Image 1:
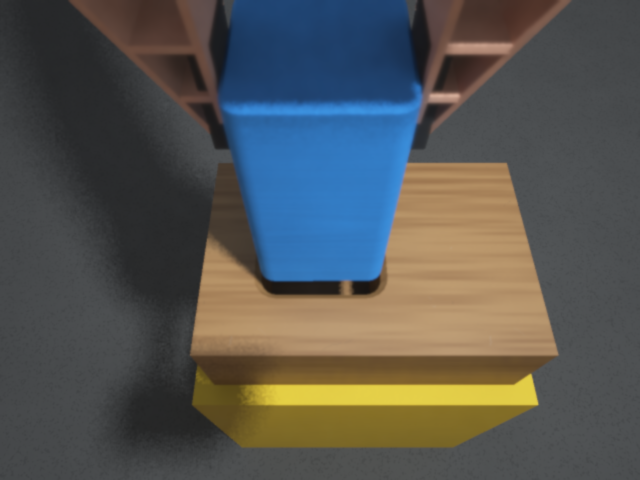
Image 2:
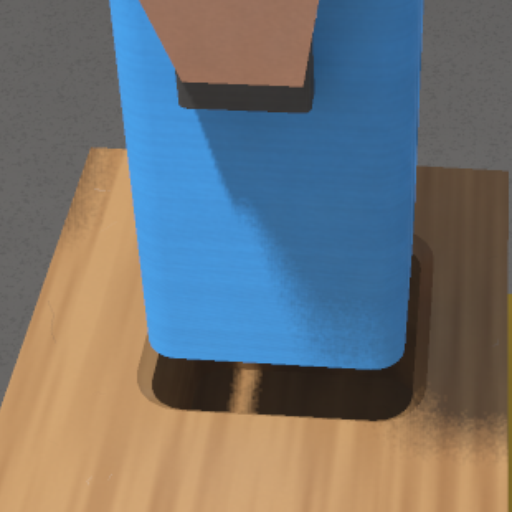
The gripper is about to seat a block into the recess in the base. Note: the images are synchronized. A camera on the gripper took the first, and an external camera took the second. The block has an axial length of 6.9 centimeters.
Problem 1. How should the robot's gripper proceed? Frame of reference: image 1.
It's lined up and straight, so guide it straight in.
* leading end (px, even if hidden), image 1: (320, 230)
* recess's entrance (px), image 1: (320, 239)
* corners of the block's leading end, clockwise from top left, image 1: (269, 187), (372, 186), (378, 279), (263, 279)
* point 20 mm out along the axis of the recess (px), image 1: (320, 205)
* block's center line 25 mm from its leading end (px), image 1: (320, 182)
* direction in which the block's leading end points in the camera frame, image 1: [0.01, 0.51, 0.86]
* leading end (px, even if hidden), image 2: (287, 280)
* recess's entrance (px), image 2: (292, 313)
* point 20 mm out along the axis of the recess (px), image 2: (289, 213)
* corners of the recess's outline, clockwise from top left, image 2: (187, 224), (422, 237), (411, 413), (144, 398)
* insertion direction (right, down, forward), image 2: [-0.03, 0.75, 0.66]
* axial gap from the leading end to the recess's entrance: 0.67 cm
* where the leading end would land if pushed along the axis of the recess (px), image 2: (288, 312)
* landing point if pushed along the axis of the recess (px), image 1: (320, 241)
